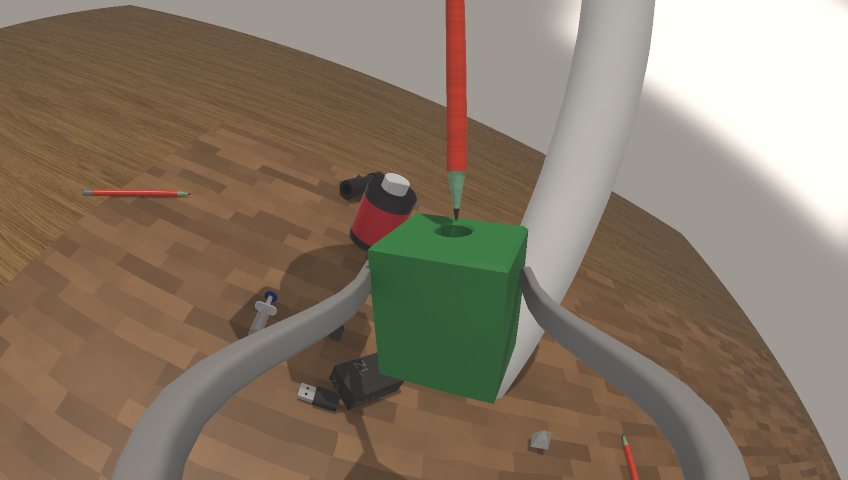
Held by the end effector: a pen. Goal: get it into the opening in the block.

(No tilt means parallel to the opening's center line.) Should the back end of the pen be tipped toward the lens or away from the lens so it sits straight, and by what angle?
Toward the lens, 16°

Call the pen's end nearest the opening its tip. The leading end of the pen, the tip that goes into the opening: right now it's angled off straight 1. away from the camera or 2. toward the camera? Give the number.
2

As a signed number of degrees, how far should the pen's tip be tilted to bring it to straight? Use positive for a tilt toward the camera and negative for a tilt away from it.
-16°

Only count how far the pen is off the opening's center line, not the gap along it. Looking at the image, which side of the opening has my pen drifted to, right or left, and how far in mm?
Right, 0.9 mm

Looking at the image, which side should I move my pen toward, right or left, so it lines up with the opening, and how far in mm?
Left, 0.9 mm
